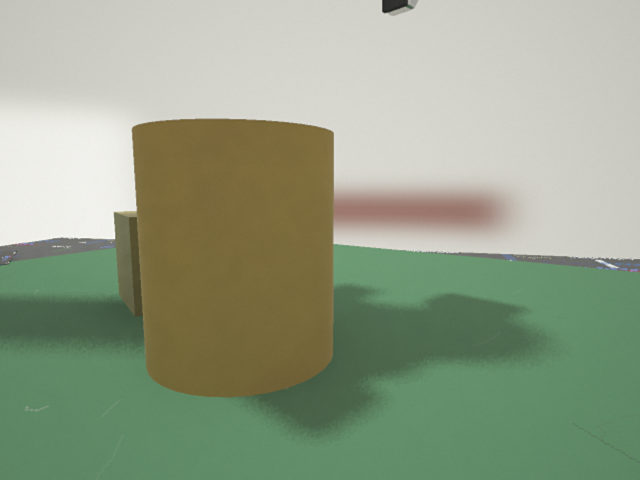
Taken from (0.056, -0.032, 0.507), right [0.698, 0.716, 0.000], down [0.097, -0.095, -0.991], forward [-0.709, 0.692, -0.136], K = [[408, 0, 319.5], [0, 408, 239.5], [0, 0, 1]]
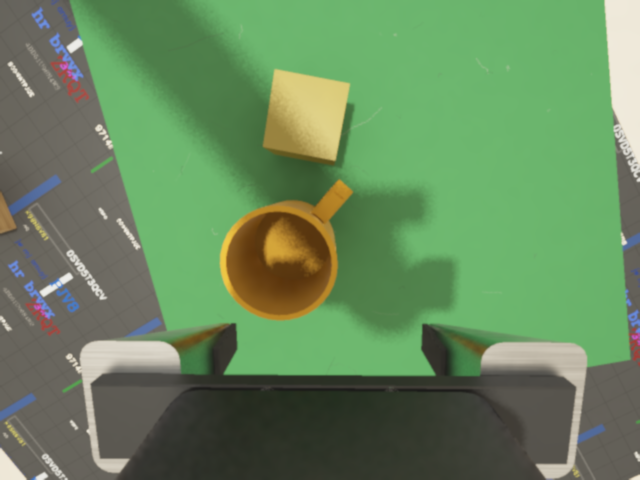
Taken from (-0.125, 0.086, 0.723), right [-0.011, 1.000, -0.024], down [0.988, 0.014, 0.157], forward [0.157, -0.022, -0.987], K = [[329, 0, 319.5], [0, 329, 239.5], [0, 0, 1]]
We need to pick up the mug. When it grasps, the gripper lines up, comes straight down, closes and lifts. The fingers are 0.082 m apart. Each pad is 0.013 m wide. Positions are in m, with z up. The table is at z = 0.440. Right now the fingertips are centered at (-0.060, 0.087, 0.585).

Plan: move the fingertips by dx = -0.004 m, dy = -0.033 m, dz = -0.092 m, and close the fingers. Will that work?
Yes

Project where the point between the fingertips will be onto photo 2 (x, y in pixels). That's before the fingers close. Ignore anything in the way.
(283, 273)

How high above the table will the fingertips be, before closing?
0.053 m
